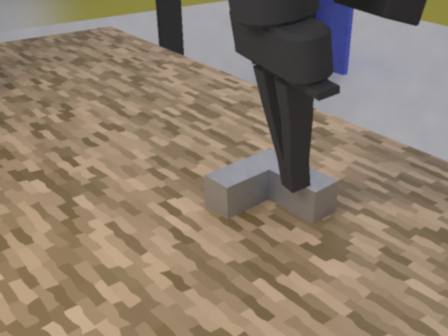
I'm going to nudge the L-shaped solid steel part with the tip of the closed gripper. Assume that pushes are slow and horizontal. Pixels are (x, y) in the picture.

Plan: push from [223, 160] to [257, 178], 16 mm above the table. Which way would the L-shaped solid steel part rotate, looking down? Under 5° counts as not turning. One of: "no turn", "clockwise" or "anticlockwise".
no turn
